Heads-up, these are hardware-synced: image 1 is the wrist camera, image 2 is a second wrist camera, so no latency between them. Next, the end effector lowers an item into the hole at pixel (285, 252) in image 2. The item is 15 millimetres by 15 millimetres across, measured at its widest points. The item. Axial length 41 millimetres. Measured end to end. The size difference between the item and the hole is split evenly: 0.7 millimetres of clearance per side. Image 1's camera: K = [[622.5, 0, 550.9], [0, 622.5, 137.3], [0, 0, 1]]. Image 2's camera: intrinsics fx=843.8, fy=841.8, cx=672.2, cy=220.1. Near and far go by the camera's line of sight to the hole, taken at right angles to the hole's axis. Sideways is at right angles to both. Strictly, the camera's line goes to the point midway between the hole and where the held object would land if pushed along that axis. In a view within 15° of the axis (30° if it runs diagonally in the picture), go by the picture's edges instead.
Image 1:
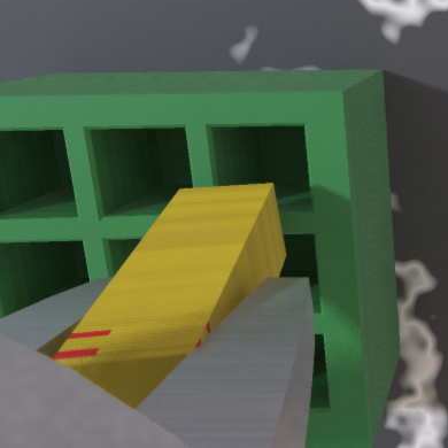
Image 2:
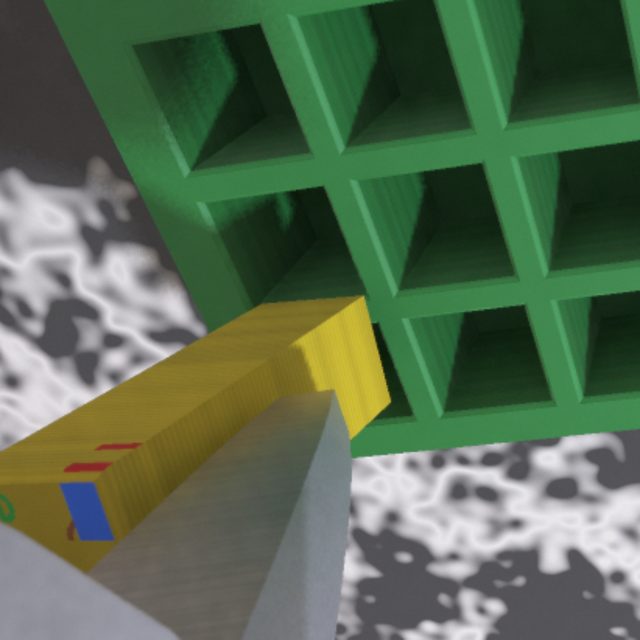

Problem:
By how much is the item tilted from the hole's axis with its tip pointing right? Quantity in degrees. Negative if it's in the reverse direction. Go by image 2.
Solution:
13

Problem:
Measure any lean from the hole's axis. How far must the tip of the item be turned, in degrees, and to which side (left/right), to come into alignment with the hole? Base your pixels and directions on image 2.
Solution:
13 degrees, left

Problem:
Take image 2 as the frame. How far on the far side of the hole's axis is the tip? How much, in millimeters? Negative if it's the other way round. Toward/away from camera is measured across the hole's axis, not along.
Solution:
5

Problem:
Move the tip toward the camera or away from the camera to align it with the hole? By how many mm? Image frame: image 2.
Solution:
Toward, 5 mm

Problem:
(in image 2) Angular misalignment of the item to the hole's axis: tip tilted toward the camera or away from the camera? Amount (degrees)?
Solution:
Away, 2 deg

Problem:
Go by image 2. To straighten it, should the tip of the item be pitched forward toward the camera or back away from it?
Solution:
The tip should be pitched forward toward the camera.

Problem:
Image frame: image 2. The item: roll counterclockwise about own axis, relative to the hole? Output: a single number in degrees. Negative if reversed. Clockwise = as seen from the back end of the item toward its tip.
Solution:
0
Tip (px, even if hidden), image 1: (236, 220)
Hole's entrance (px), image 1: (272, 276)
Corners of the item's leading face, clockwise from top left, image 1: (187, 190), (270, 185), (281, 249), (203, 255)
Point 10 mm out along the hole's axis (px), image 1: (251, 301)
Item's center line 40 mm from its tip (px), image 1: (144, 395)
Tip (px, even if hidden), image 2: (330, 350)
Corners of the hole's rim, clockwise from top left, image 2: (202, 205), (321, 187), (364, 297), (252, 311)
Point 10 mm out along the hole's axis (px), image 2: (247, 292)
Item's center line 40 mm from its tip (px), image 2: (67, 542)
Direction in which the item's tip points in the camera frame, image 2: [0.19, -0.27, 0.94]
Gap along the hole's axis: 5 mm
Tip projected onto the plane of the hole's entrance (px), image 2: (343, 330)
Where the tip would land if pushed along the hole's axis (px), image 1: (246, 212)
